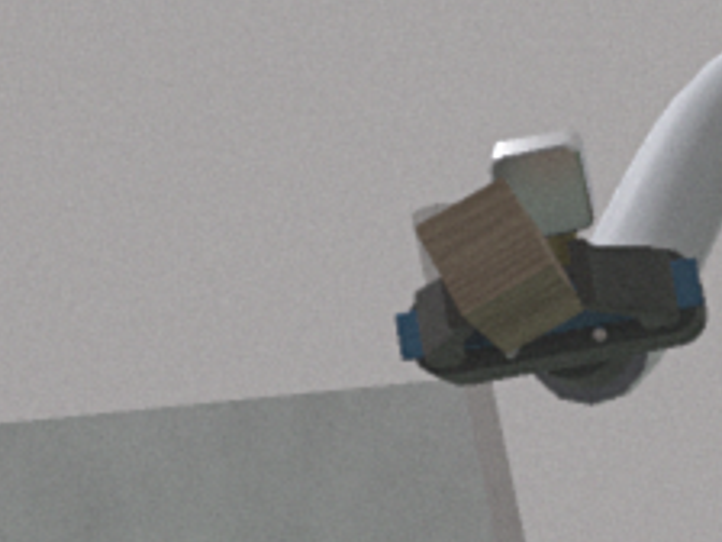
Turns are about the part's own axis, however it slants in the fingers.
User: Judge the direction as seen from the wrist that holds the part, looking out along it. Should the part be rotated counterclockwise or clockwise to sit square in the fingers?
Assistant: Counterclockwise

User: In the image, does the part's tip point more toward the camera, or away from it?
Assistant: Toward
